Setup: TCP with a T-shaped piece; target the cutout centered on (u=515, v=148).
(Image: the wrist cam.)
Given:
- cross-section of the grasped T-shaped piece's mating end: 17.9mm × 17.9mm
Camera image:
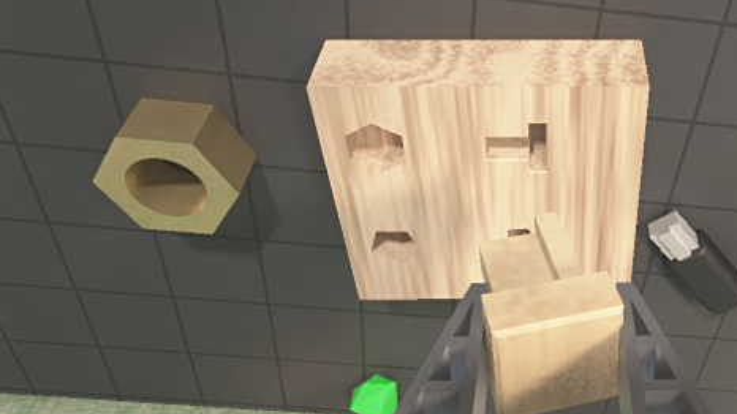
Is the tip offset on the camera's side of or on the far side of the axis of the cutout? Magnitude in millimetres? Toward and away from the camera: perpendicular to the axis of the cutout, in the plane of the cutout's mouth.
16.1 mm to the camera's side

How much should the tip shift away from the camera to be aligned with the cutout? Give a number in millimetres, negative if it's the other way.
16.1

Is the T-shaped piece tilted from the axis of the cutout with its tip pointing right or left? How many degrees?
14° left

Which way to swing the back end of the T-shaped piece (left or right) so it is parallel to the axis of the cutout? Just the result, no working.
Left

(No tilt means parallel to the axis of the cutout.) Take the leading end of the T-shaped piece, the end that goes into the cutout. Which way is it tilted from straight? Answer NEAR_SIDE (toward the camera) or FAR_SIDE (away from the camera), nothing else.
FAR_SIDE

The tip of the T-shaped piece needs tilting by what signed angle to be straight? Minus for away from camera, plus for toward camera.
+8°

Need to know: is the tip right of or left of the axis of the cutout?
Right

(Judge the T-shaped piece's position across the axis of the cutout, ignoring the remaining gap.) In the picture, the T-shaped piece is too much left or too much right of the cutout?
Too much right
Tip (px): (517, 248)
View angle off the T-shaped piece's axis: 41°
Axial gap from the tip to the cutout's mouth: 56.0 mm
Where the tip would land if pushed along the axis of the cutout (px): (523, 104)
